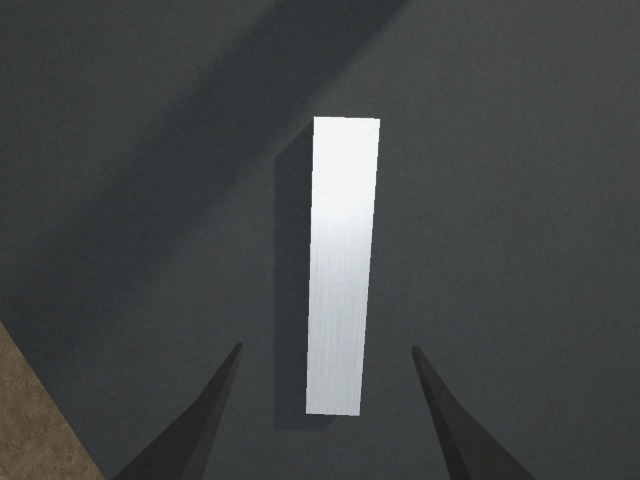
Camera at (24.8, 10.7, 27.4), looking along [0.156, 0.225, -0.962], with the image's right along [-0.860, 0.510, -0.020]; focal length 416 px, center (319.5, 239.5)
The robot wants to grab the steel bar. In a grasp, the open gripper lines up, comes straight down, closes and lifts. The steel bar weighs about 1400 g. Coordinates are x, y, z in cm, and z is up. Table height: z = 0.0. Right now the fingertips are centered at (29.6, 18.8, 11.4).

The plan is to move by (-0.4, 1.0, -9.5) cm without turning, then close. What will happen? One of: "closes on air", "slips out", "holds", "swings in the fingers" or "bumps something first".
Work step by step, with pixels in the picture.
Open fingertips: (284, 281) and (396, 282)
Their height above the table: 1.9 cm
Way in: clear.
The fingers overlap it by 0.4 cm from their tips.
Width at the pads: 3.7 cm
Once gripped, the pads press on it head-on.
Weight: about 1400 g
Center of mass: (338, 275), 0.2 cm horizontally from the middle of where it's gripped
The pads can hold that.
Answer: holds

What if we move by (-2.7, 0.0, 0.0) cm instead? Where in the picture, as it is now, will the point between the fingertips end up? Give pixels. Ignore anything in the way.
(382, 319)

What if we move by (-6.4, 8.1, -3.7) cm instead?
(506, 376)

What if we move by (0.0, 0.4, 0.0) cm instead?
(331, 355)

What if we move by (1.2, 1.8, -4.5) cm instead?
(325, 339)

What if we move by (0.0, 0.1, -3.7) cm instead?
(328, 313)

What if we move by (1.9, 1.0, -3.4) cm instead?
(305, 346)

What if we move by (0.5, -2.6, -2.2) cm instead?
(288, 285)

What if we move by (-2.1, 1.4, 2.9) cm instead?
(396, 394)
